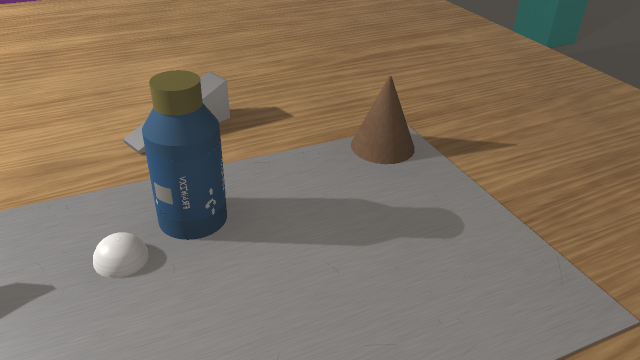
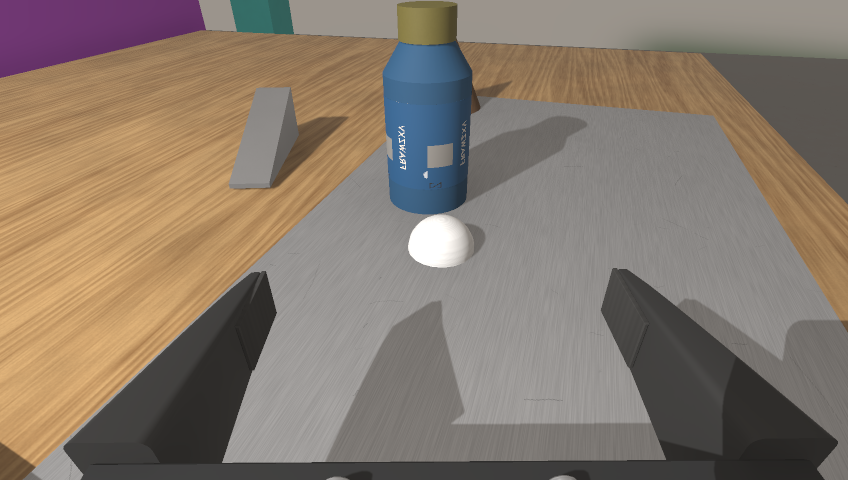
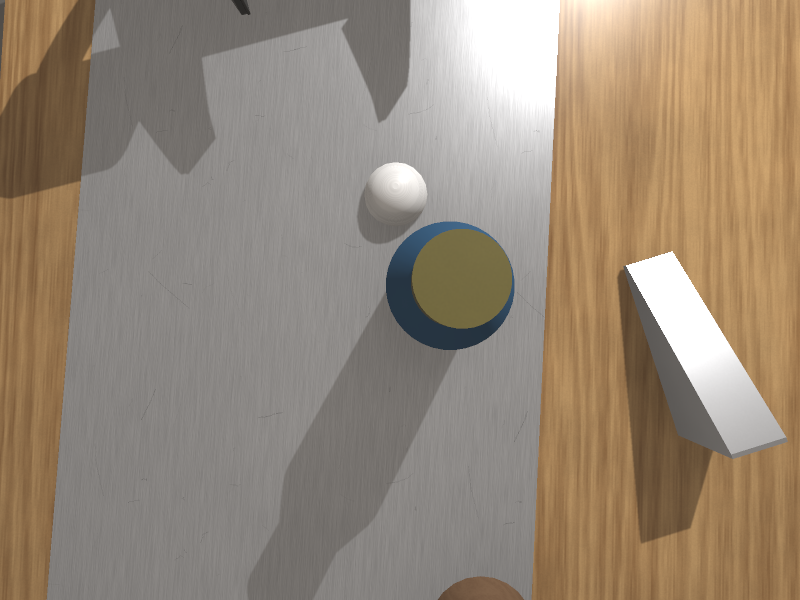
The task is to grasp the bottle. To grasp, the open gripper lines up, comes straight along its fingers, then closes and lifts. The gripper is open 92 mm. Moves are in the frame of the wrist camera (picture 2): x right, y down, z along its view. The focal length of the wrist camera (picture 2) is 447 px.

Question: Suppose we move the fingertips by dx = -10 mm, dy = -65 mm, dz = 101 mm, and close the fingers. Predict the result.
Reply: A finger catches its edge, and pushes it aside.

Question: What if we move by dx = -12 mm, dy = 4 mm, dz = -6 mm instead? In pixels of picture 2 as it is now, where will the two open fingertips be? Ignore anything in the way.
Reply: [217, 311] and [567, 308]

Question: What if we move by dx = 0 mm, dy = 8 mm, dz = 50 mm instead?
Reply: [315, 297] and [553, 295]

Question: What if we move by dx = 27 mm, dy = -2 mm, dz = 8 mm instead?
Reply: [374, 280] and [687, 278]

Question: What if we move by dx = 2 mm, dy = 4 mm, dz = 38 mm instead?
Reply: [313, 291] and [568, 289]

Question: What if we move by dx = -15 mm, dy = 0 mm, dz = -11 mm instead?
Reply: [198, 297] and [564, 294]

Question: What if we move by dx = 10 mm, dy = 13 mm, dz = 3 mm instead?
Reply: [311, 336] and [636, 334]

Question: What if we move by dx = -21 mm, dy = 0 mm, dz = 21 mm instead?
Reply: [230, 284] and [514, 282]

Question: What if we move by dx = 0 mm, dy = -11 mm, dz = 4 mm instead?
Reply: [276, 253] and [600, 250]
